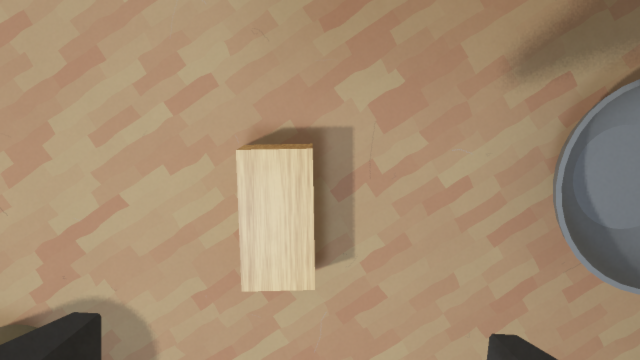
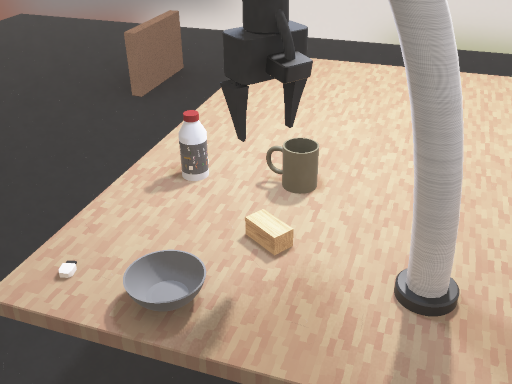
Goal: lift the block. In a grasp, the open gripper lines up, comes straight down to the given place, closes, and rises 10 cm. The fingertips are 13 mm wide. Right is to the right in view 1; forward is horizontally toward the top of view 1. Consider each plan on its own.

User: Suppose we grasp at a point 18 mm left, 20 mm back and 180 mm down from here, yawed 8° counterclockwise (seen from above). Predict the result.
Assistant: It's held firmly, and lifts cleanly.

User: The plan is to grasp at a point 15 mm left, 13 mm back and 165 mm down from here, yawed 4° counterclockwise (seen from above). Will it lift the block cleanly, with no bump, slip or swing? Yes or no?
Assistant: No

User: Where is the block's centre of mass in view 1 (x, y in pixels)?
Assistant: (278, 214)

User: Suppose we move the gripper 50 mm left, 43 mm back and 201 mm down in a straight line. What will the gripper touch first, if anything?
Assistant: The block

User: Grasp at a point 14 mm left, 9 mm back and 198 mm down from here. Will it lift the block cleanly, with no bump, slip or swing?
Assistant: Yes

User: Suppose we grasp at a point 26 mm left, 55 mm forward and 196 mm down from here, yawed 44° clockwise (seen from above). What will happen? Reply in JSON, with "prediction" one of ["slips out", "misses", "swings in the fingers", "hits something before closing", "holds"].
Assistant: {"prediction": "hits something before closing"}

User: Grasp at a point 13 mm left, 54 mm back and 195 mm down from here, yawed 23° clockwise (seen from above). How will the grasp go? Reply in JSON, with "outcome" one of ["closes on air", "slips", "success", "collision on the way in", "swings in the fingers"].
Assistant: {"outcome": "slips"}

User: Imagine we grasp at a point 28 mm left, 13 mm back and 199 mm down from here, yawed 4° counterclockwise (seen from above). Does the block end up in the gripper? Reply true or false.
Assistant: true

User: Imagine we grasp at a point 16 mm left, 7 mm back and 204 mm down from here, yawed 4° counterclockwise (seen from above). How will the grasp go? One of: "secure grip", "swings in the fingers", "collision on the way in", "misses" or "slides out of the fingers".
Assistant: secure grip
